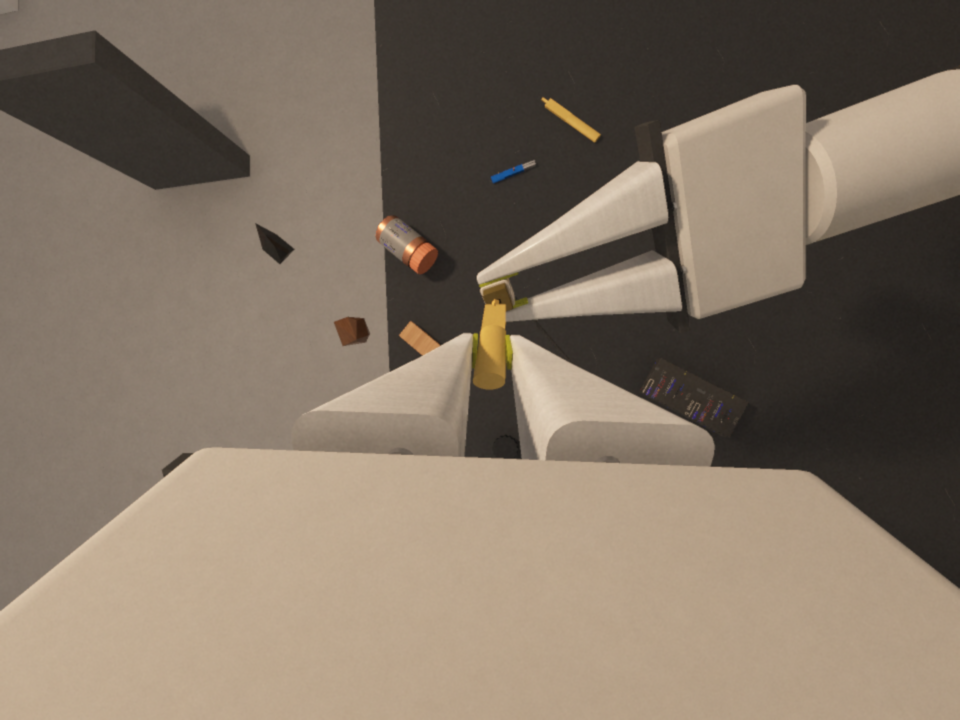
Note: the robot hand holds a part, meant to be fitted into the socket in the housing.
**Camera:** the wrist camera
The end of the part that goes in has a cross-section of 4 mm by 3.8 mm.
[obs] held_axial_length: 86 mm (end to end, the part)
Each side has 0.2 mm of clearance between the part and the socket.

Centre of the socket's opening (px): (498, 302)
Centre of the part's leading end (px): (495, 302)
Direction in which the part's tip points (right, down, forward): [0.06, -0.45, 0.89]
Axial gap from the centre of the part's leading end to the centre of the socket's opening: 10.0 mm
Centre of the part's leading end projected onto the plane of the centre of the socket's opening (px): (495, 296)
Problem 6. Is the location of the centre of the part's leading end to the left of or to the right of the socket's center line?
Left
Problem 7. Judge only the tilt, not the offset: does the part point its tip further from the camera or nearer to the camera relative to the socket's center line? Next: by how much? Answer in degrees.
Further, 1.4°
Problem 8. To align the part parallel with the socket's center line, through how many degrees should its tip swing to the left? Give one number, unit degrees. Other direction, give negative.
1.6
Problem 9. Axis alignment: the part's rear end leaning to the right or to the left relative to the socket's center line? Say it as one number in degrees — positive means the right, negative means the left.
-1.6
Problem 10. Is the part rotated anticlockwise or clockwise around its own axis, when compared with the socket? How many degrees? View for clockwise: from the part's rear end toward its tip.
Can't tell exactly from this view: somewhere between 37.0° clockwise and 2.0° clockwise. I'd look again from closer, or from another side.
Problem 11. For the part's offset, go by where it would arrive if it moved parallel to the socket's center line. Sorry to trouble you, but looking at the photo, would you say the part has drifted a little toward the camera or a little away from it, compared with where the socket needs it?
toward
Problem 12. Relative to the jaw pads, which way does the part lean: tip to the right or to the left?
Right
